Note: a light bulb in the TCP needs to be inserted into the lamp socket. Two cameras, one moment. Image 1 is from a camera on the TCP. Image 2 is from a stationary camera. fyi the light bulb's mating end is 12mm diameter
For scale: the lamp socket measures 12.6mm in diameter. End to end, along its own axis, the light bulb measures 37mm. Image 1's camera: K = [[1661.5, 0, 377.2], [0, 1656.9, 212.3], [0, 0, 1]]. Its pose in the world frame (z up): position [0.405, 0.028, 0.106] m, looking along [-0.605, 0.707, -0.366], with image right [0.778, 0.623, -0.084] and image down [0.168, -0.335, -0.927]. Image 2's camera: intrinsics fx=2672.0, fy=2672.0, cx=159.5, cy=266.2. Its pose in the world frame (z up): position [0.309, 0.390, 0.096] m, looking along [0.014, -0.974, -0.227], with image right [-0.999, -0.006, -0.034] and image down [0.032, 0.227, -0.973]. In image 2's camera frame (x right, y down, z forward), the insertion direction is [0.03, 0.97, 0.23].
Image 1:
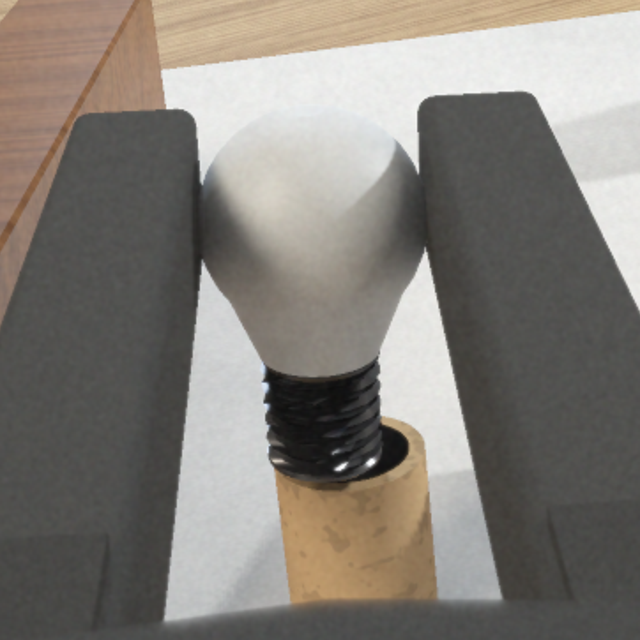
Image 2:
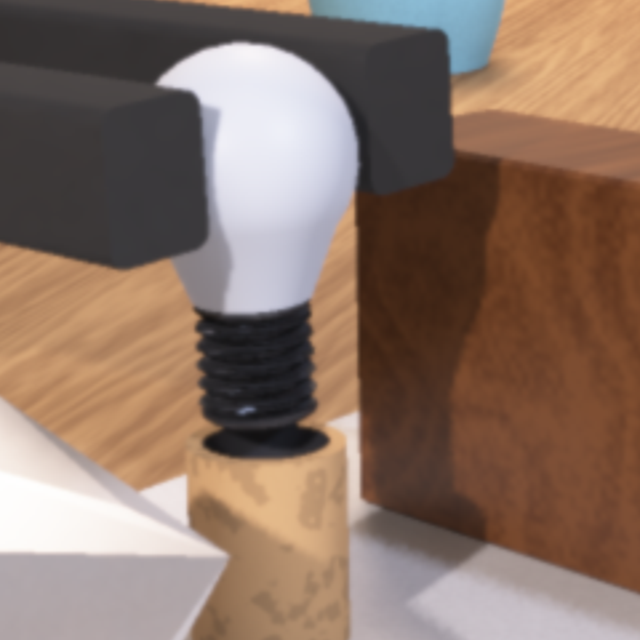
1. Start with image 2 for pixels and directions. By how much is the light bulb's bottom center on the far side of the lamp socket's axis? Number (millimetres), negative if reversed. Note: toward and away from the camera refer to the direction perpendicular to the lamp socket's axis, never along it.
+4
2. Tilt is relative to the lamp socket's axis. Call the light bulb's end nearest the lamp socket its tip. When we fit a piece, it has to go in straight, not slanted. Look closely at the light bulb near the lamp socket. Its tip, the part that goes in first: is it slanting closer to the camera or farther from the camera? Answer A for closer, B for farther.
B
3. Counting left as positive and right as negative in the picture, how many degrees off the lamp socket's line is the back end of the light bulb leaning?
2°
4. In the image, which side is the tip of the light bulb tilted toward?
Right
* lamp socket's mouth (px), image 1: [349, 451]
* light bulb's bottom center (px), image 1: [325, 455]
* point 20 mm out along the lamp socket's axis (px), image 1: [330, 275]
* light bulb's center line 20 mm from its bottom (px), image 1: [315, 275]
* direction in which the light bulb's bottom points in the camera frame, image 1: [0.04, 0.93, 0.37]
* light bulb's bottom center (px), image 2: [259, 412]
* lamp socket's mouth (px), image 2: [265, 441]
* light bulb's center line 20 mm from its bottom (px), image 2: [246, 217]
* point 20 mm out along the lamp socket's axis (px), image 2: [260, 241]
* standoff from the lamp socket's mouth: 2 mm
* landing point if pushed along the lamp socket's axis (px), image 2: [259, 429]
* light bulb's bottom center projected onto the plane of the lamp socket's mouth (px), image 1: [327, 470]
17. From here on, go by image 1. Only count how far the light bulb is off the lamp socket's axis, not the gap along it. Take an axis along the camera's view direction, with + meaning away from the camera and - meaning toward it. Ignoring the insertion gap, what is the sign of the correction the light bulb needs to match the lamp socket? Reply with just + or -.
+
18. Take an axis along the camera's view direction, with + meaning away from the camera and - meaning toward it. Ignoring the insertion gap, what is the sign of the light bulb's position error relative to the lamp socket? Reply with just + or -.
-
